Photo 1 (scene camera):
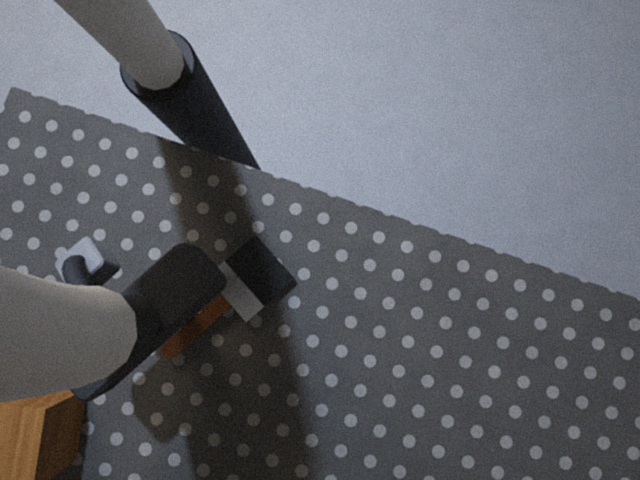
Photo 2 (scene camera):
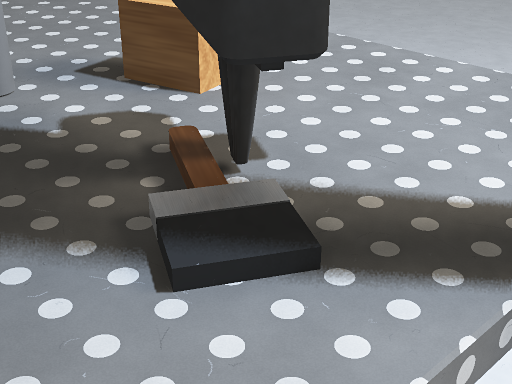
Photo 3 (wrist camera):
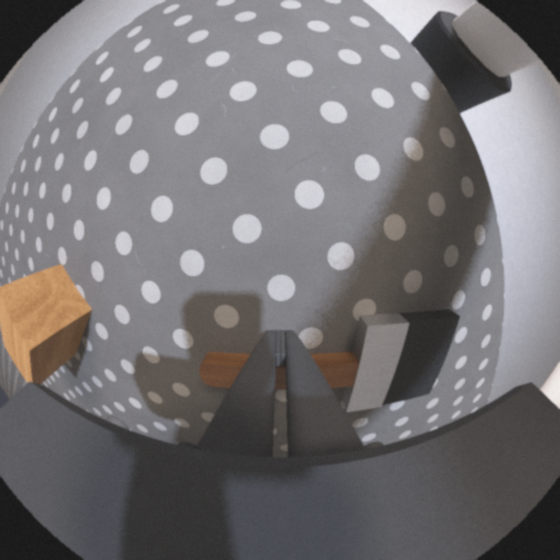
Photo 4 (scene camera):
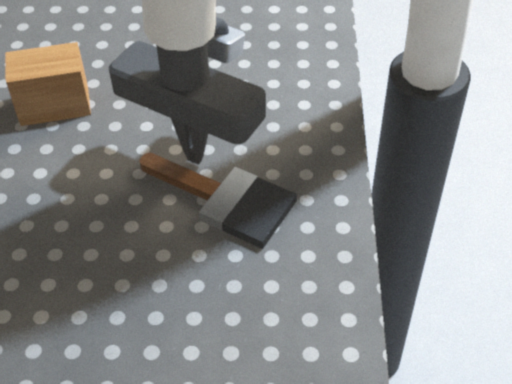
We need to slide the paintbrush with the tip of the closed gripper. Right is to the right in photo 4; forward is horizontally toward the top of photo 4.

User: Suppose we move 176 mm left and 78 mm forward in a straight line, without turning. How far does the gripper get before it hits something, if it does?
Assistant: About 139 mm
